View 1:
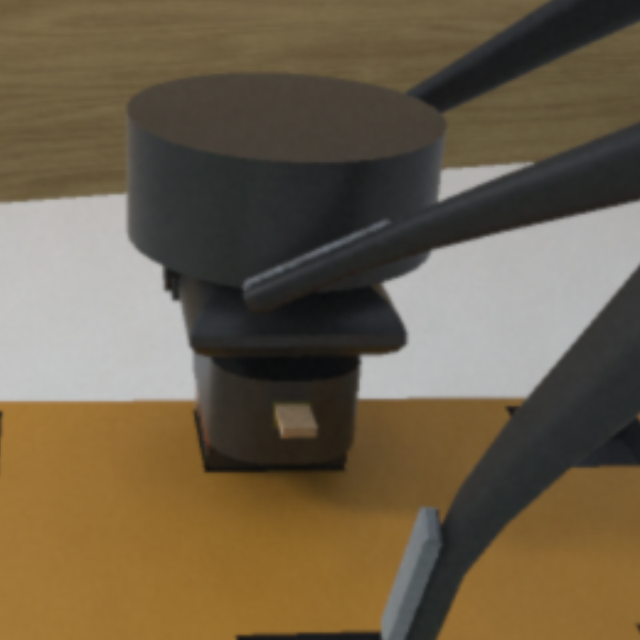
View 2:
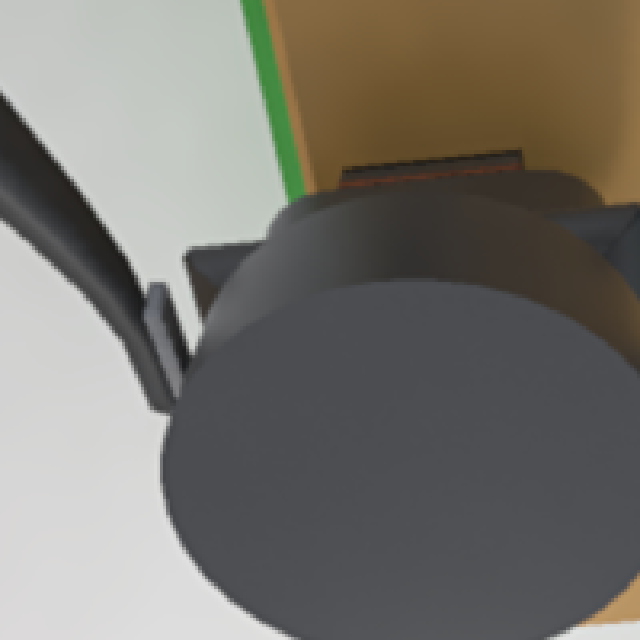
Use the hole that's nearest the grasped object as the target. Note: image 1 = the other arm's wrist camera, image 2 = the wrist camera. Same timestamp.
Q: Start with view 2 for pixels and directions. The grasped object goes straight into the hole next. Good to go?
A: Yes. It's lined up and straight, so push it straight in.

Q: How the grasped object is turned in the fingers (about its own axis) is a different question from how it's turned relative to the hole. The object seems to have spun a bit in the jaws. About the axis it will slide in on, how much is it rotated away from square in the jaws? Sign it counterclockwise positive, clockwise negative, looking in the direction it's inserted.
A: 9°
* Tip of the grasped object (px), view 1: (267, 438)
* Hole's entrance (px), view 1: (266, 439)
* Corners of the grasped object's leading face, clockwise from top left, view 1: (198, 410), (320, 409), (341, 467), (210, 469)
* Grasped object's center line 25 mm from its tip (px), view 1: (274, 316)
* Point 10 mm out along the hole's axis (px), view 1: (269, 392)
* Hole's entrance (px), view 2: (444, 239)
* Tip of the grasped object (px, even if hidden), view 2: (444, 239)
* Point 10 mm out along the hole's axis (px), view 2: (442, 270)
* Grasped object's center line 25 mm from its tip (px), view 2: (436, 323)
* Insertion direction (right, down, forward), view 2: [-0.03, -0.55, 0.83]
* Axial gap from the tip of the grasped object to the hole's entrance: 0 mm
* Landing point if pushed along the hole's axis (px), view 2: (444, 238)
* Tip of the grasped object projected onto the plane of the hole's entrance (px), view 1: (267, 439)
